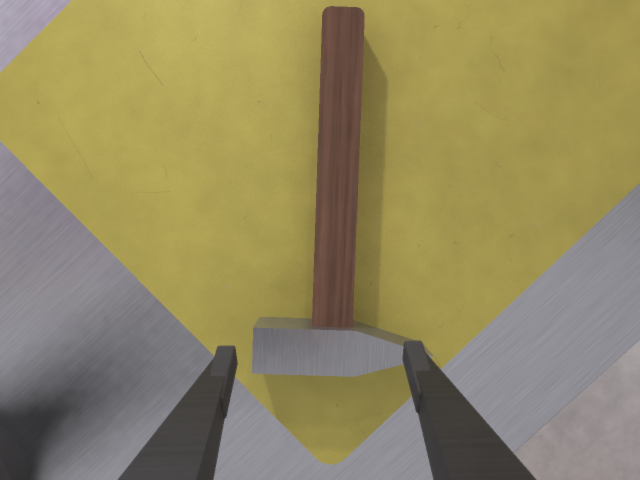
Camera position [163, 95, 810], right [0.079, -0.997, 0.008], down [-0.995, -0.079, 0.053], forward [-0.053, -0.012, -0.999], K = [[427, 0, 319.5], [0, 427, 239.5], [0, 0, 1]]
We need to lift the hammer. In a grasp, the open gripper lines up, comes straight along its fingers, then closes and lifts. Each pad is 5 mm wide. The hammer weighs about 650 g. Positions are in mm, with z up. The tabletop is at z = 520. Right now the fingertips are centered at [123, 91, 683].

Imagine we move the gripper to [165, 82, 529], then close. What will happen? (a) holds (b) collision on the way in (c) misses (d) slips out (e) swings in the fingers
e

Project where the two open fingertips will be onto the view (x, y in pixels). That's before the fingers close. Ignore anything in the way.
[298, 215] and [374, 214]

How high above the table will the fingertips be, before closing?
9 mm

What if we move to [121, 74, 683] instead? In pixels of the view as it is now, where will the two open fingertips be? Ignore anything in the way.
[291, 364] and [456, 360]

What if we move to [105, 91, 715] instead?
[207, 472] and [424, 466]

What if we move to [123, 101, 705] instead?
[181, 378] and [380, 373]
